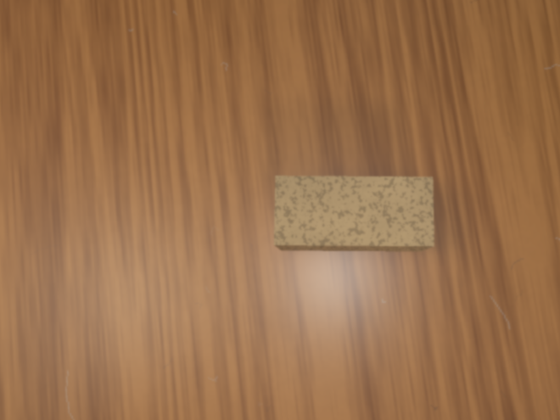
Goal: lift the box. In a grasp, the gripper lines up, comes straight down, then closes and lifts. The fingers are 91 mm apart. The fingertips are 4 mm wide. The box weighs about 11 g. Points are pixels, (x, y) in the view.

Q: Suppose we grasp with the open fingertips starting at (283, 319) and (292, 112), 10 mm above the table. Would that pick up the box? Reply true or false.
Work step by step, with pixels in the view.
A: Way in: clear.
The fingers overlap it by 14 mm from their tips.
Width at the pads: 27 mm
Once gripped, the pads press on it head-on.
Weight: about 11 g
Center of mass: (352, 215), 28 mm horizontally from the middle of where it's gripped
The pads can hold that.
Answer: true
